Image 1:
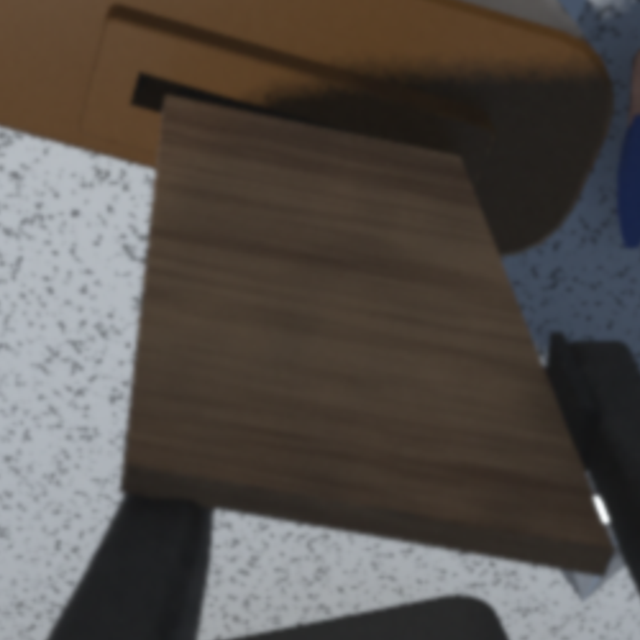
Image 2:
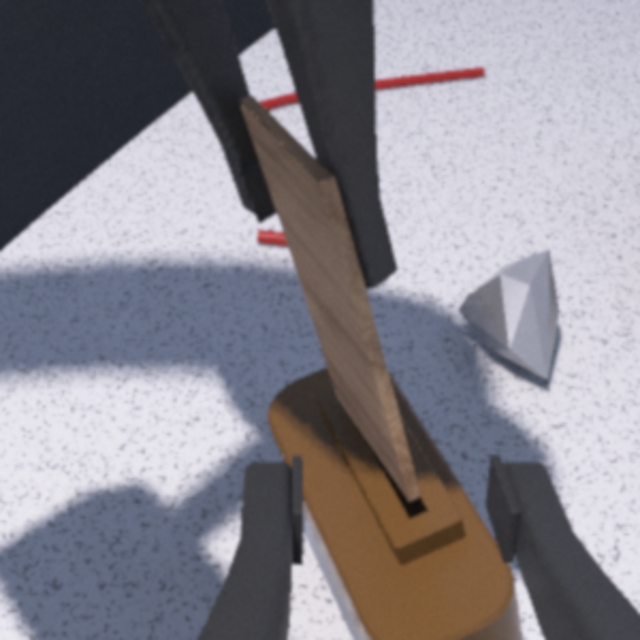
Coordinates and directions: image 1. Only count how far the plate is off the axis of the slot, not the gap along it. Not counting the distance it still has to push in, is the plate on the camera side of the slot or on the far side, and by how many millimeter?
On the far side, 1 mm.

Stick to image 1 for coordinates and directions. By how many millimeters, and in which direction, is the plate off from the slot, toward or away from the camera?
1 mm away from the camera

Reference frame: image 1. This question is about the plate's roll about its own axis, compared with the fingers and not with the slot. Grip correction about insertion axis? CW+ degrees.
-13°

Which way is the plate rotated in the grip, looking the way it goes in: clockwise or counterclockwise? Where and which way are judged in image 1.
clockwise

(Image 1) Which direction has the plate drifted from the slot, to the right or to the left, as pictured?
It has drifted to the right.

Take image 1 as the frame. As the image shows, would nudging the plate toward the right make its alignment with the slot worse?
Yes

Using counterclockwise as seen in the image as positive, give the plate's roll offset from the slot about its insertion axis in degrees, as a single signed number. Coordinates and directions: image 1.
4
